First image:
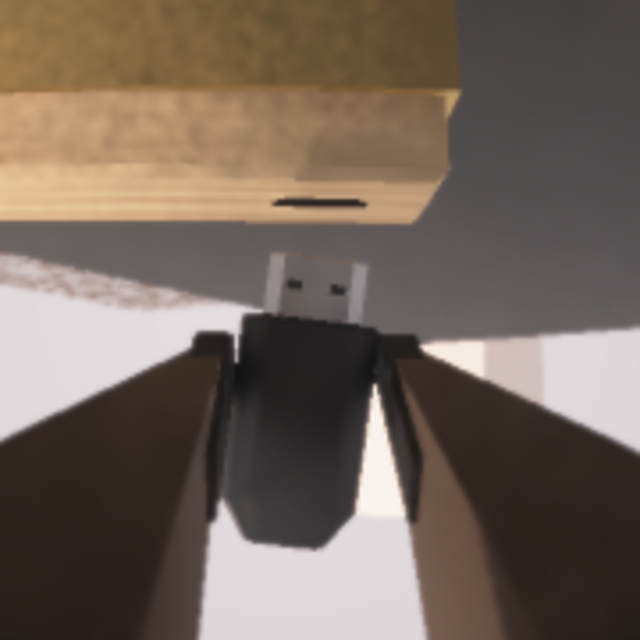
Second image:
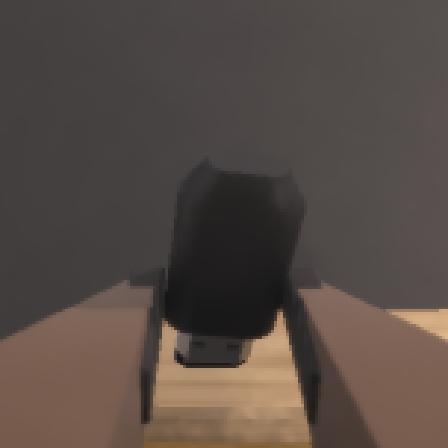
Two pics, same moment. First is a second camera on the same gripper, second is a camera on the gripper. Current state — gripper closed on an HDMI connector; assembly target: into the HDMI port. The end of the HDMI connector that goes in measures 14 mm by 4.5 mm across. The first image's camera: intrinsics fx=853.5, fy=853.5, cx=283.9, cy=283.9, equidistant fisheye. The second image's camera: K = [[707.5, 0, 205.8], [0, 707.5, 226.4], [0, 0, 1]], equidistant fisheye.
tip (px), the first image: (319, 258)
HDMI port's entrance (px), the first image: (320, 203)
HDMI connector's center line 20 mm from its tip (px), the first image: (302, 395)
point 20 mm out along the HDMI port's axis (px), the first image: (319, 334)
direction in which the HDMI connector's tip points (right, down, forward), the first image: [0.12, -0.99, 0.01]
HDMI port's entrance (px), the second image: (210, 358)
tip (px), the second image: (212, 352)
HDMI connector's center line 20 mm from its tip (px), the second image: (228, 272)
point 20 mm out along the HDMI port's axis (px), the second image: (212, 298)
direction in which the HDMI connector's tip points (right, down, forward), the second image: [-0.12, 0.79, 0.60]
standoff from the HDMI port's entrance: 9.6 mm
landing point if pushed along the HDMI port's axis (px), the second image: (211, 378)
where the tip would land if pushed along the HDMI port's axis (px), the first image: (319, 194)
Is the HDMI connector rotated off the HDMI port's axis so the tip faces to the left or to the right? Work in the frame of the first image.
right
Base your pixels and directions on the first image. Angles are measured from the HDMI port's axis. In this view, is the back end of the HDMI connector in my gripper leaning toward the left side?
Yes
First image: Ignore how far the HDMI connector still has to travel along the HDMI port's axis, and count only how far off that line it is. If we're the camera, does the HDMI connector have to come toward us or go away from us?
away from us
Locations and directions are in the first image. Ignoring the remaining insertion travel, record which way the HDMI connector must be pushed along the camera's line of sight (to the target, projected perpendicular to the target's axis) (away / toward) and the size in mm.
Away, 4.9 mm
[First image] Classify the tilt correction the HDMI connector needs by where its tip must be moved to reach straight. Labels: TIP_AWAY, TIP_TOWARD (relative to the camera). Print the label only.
TIP_AWAY
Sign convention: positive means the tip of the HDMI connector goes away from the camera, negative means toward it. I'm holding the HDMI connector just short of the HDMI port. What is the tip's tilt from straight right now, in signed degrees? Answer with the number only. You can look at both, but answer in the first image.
-9
